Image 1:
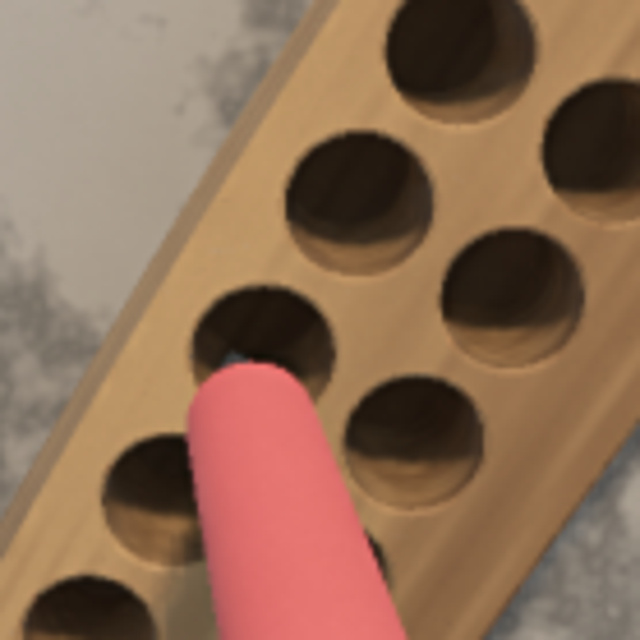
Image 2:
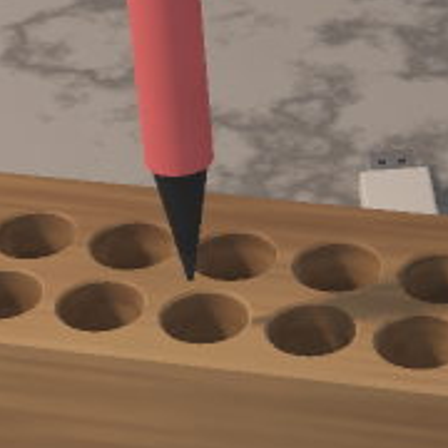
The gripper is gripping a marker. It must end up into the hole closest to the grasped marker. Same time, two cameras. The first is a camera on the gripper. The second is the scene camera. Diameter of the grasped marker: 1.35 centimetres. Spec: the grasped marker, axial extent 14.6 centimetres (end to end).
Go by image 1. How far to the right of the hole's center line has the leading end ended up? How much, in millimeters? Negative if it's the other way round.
-4

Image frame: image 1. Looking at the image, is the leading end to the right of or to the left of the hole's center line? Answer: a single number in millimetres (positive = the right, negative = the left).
-4

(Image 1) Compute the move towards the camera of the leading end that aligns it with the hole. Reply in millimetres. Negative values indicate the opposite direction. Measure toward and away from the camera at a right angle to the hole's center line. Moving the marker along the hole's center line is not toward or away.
-3

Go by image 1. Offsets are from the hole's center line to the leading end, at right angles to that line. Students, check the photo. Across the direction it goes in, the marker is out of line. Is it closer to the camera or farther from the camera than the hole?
Closer

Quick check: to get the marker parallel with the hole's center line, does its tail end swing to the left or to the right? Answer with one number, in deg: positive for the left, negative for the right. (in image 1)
4.6

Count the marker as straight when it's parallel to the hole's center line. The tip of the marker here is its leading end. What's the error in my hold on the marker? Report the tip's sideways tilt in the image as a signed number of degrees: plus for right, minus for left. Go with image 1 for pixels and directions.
-4.6°
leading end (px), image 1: (232,358)
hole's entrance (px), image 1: (262,357)
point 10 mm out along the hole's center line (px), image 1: (263,379)
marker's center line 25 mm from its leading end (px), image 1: (249,421)
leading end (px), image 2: (190,279)
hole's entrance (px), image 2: (205,315)
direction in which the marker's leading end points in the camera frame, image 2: [0.09, 0.73, 0.68]
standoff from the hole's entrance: 12 mm
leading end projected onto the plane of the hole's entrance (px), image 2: (194,329)
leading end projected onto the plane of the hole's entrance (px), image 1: (233,332)
